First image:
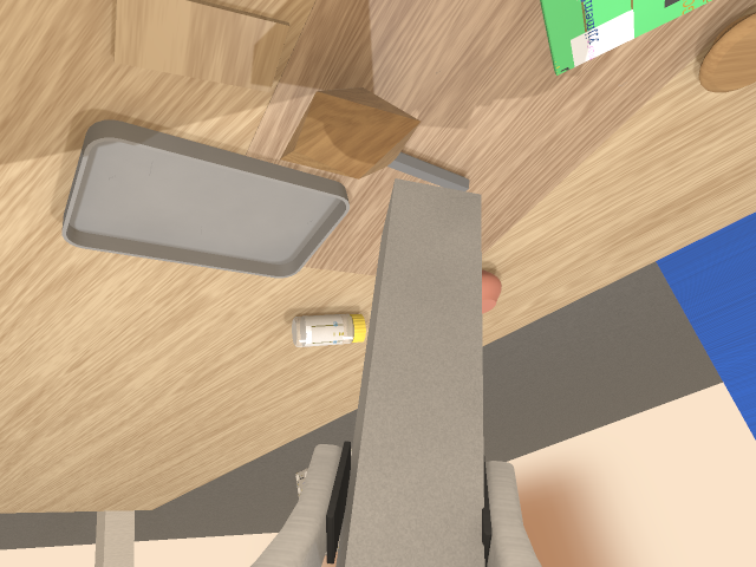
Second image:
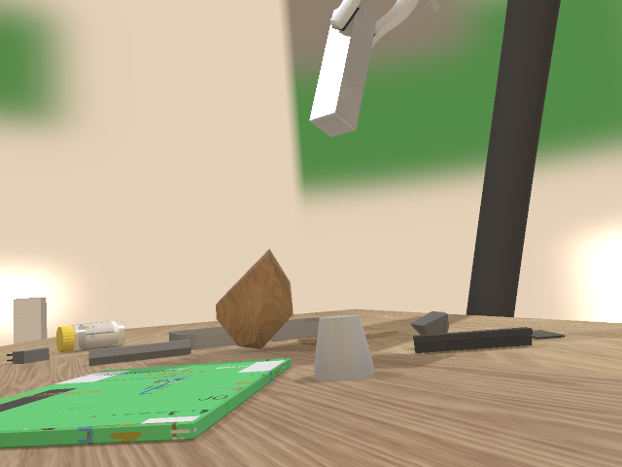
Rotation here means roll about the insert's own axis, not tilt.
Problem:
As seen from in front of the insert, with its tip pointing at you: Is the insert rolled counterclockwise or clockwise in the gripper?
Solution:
Counterclockwise

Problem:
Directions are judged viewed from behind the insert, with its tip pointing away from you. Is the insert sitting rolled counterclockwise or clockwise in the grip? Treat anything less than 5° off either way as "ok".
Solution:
Clockwise

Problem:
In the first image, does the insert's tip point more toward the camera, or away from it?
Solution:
Away

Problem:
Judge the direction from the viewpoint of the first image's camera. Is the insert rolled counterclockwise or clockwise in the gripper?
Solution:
Clockwise

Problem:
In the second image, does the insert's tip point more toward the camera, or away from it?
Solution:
Toward
